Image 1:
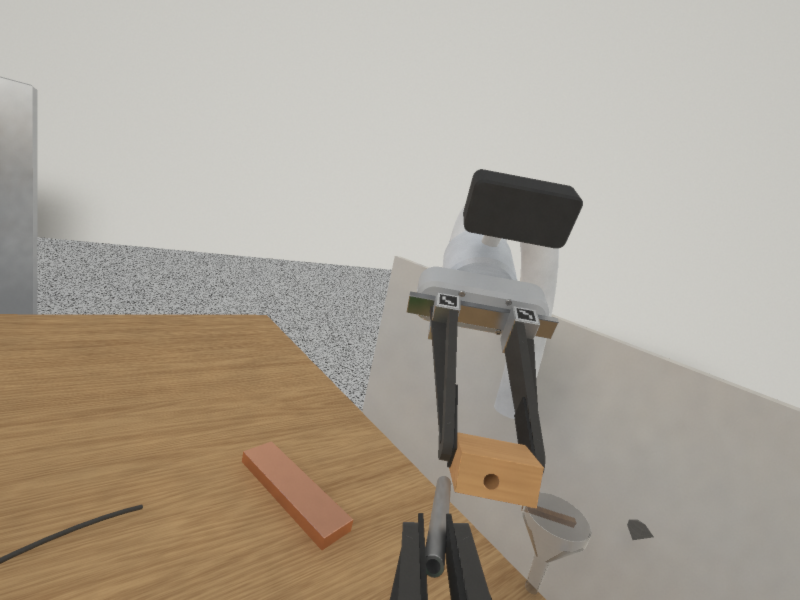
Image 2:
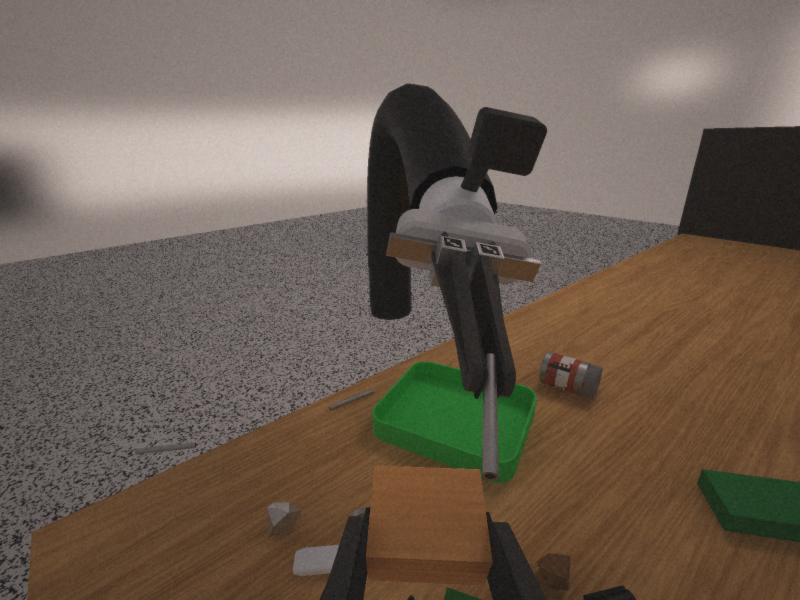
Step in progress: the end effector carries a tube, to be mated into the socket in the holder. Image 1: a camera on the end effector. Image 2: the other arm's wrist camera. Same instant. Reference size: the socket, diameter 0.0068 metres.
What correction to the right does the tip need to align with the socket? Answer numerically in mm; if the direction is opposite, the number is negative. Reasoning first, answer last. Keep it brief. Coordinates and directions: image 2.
Tip at [490, 476], socket at [434, 483]
Gap along the axis ≈ 4.7 mm
Pushed straight in, it lands at [492, 488]
Its miss has a component of 57.0 px to the right
Scale that way ≈ 2.83 px/mm
Offset = 57.0 / 2.83 = 20.1 mm
Final answer: -20.1
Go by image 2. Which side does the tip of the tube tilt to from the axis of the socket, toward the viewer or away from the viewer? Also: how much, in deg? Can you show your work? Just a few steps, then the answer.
Tip at [490, 476]
50 mm back along its center line: [490, 372]
If it were straight, that would be at [474, 374]
The difference has a component of 1.2 px toward the viewer
At about 1.47 px/mm, that's 1.2 / 1.47 = 0.8 mm
Its back end leans asin(0.8 / 50) = 1° that way, so its tip points away from the viewer
Final answer: 1 degree away
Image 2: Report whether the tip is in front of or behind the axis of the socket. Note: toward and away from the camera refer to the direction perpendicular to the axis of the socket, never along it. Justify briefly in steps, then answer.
Image 2: tip at [490, 476], socket at [434, 483]
Image 1: tip at [444, 483], socket at [491, 482]
Let g be the gap along the axis, d the offset away from image 2's camera, and s the offset to the right in image 2
s ≈ 20.1 mm
In image 2 it looks 2.2 mm out along the axis: 0.88 g - 0.47 d + 0.04 s = 2.2
In image 1 it looks -6.8 mm out along the axis: 0.43 g + 0.65 d - 0.62 s = -6.8
Solving: g = 4.6 mm, d = 5.7 mm
Final answer: Behind
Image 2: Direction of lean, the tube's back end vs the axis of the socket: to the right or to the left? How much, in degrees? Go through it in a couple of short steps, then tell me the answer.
Tip at [490, 476]
50 mm back along its center line: [490, 372]
If it were straight, that would be at [474, 374]
The difference has a component of 15.5 px to the right
At about 2.17 px/mm, that's 15.5 / 2.17 = 7.1 mm
Its back end leans asin(7.1 / 50) = 8° that way, so its tip points to the left
Final answer: 8 degrees right
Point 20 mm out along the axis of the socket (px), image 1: [502, 505]
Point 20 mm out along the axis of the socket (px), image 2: [432, 433]
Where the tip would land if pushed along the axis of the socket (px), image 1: [443, 478]
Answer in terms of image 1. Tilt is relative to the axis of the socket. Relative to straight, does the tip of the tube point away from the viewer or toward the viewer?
away
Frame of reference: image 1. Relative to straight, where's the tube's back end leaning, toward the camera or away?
It's leaning toward the camera.
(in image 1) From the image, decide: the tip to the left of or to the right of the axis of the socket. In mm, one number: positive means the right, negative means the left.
-19.5
